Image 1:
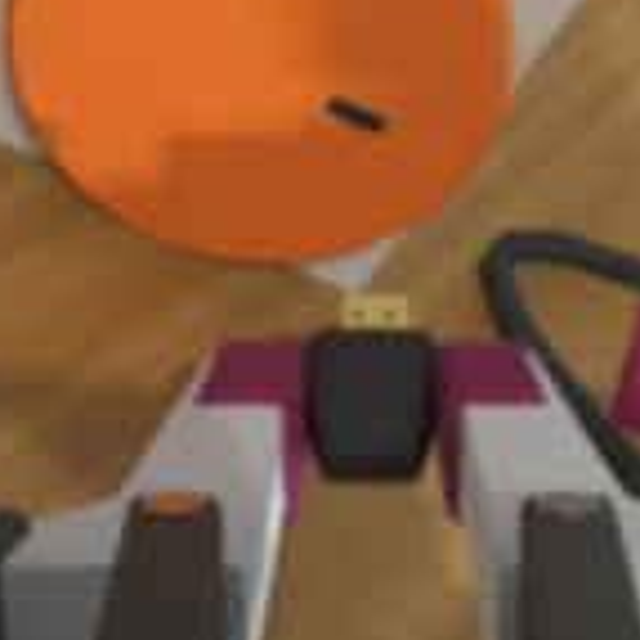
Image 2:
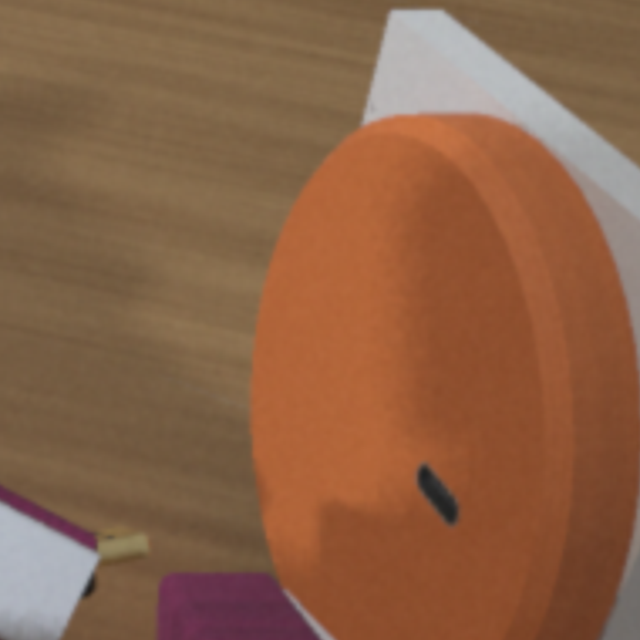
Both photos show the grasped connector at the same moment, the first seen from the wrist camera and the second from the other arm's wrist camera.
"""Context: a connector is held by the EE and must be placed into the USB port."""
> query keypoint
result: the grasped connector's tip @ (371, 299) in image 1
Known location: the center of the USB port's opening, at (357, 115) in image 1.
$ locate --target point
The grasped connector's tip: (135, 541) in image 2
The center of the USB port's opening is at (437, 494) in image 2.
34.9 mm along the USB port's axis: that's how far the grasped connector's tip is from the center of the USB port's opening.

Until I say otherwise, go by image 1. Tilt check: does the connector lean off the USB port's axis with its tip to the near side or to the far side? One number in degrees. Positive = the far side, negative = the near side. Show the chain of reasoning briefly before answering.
If it were straight, the connector would be seen about 42° from end-on
It's seen about 48° from end-on
Its back end leans 48 - 42 = 6° to the far side, so its tip points to the near side
=> -6
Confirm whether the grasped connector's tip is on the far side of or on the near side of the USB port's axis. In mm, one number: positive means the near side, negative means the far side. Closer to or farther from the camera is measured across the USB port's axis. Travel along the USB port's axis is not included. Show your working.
Image 1: tip at (371, 299), USB port at (357, 115)
Image 2: tip at (135, 541), USB port at (437, 494)
Let g be the gap along the axis, d the offset away from image 1's camera, and s the offset to the right in image 1
s ≈ 2.0 mm
In image 1 it looks 21.3 mm out along the axis: 0.56 g + 0.83 d - 0.01 s = 21.3
In image 2 it looks 29.2 mm out along the axis: 0.86 g + 0.07 d - 0.5 s = 29.2
Solving: g = 34.9 mm, d = 2.1 mm
=> -2.1
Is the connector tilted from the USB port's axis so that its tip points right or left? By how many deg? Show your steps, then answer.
Tip at (371, 299)
20 mm back along its center line: (371, 438)
If it were straight, that would be at (371, 425)
The difference has a component of 0.5 px left
At about 9.22 px/mm, that's 0.5 / 9.22 = 0.1 mm
Its back end leans asin(0.1 / 20) = 0° that way
=> 0°
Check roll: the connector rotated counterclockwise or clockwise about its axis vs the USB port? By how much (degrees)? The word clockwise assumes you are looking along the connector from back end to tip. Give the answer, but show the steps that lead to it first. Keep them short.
Across its tip, its midline runs from (337, 299) to (406, 299)
Matched to the USB port, that would run from (341, 288) to (401, 311)
So it's rolled about 30° counterclockwise
=> counterclockwise, 30°
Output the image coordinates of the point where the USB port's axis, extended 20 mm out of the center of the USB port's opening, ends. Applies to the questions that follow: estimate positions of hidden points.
(355, 207)
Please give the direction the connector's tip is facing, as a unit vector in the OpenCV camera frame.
[0.00, -0.78, 0.63]
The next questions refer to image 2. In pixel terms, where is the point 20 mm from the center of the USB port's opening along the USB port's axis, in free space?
(263, 509)
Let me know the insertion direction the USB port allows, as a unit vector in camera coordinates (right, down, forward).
[0.96, -0.09, 0.26]
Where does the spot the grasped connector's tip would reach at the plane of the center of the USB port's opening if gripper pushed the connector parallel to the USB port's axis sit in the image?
(448, 514)
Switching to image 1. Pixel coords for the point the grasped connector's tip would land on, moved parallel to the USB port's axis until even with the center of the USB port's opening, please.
(371, 127)
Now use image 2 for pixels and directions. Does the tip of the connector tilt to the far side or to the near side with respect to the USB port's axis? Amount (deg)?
near side, 1°
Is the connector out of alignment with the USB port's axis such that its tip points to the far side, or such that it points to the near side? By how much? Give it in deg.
near side, 1°
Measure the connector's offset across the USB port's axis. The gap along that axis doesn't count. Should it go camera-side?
No.
